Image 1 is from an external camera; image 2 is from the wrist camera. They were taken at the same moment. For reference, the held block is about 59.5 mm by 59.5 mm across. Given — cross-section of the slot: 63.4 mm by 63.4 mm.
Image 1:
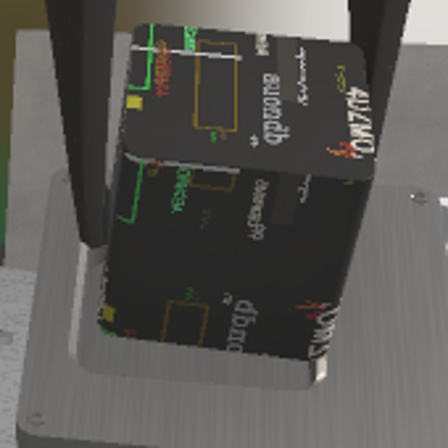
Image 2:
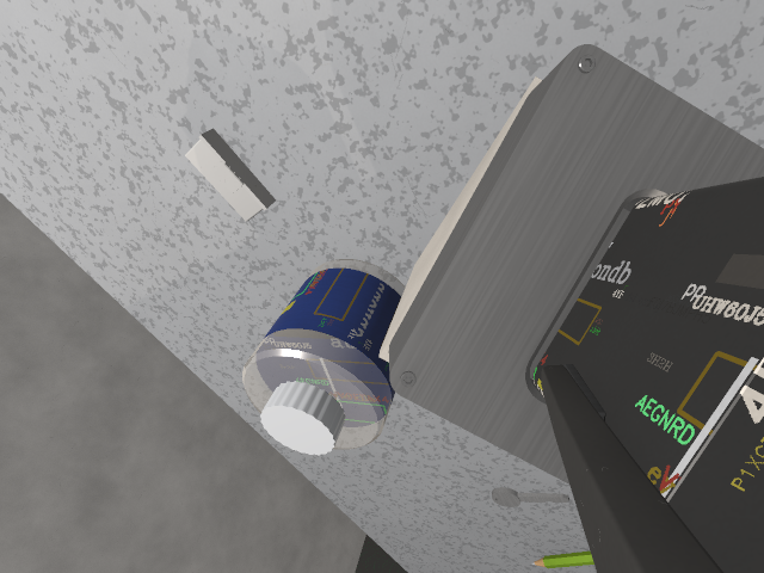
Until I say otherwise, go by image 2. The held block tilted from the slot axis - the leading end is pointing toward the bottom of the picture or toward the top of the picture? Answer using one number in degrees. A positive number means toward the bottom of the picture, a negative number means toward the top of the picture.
-2
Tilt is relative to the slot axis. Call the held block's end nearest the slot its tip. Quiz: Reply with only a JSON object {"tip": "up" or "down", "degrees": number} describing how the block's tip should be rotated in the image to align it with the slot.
{"tip": "down", "degrees": 2}
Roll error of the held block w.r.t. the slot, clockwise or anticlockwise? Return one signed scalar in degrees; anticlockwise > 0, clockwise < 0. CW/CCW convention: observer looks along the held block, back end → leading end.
0
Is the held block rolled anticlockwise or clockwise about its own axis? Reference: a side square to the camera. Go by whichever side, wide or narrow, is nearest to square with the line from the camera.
clockwise
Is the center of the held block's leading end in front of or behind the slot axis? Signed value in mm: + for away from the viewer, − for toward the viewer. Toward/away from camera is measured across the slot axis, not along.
-3.3
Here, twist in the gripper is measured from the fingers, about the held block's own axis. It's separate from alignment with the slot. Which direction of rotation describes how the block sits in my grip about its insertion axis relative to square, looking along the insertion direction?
Clockwise
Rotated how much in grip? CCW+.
-32°
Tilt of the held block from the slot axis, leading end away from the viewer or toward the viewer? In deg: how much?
away, 5 degrees
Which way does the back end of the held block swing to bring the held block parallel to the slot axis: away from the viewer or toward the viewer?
away
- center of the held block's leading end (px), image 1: (211, 275)
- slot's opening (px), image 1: (197, 293)
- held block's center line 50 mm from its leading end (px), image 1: (240, 131)
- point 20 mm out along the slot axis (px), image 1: (202, 241)
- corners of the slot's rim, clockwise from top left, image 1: (91, 211), (314, 224), (319, 387), (73, 366)
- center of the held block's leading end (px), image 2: (680, 343)
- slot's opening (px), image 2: (674, 340)
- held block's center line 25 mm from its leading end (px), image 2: (753, 372)
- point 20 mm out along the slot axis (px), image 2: (732, 360)
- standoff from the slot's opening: 6.8 mm
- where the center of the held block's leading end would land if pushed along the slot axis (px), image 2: (663, 337)
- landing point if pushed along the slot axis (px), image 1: (209, 292)
